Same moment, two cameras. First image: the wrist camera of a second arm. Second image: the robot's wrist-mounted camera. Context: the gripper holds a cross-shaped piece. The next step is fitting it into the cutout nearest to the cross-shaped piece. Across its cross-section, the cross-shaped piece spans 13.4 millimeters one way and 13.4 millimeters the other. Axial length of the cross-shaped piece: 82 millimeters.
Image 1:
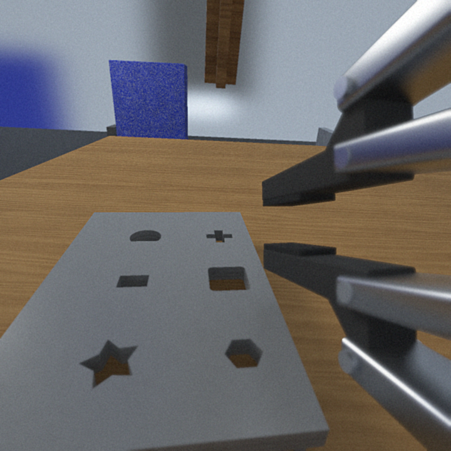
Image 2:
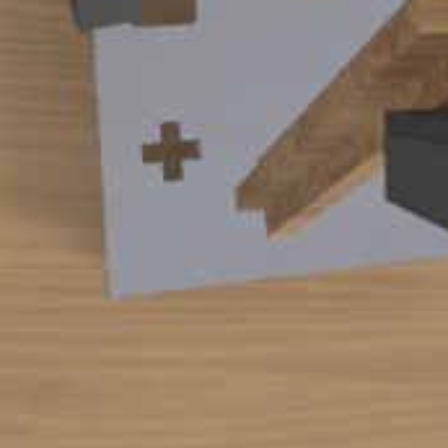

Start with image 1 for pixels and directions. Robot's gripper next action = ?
Tilt the cross-shaped piece's back end 2° left and 21° to the far side, pivoting on its tip. Turn it 2° counterclockwise, as seen from its back end. Shift the cross-shaped piece 2.6 mm right. Then guide it straight in.
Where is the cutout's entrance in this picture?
[219, 235]
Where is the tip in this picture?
[220, 82]
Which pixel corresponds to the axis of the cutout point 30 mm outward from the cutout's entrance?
[221, 182]
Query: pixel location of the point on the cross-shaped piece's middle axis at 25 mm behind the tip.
[224, 11]
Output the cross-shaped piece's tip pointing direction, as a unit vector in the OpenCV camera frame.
[-0.08, 0.68, 0.73]
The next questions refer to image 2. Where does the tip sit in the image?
[273, 198]
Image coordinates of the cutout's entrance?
[171, 151]
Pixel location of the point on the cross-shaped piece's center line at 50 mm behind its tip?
[372, 108]
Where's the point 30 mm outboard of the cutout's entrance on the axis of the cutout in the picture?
[199, 165]
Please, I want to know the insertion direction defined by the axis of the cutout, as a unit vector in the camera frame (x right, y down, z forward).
[-0.27, 0.00, 0.96]
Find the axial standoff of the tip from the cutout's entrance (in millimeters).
74.9 mm
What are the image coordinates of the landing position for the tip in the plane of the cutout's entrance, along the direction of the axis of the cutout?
[181, 152]
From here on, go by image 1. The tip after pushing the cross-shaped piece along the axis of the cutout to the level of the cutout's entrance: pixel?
[214, 235]
